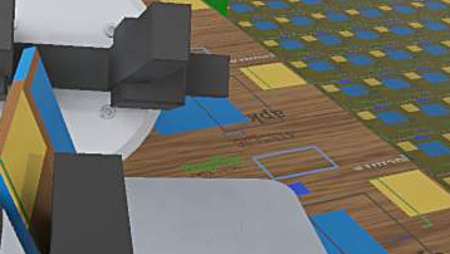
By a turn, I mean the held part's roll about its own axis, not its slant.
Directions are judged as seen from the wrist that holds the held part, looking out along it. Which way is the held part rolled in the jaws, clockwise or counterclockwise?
counterclockwise

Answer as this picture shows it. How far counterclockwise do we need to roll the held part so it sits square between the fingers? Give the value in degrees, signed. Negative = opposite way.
-21
